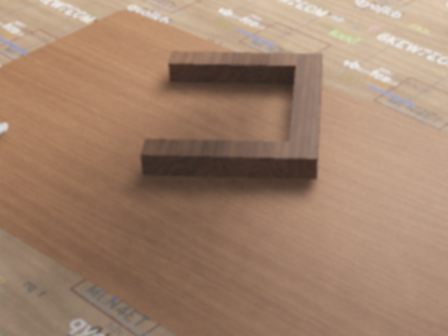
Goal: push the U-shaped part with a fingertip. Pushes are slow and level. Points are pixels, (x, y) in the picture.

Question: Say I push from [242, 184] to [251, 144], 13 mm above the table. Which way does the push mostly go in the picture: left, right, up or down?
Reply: up

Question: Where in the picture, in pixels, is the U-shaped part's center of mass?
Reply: [259, 110]

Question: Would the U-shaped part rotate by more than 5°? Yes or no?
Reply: No
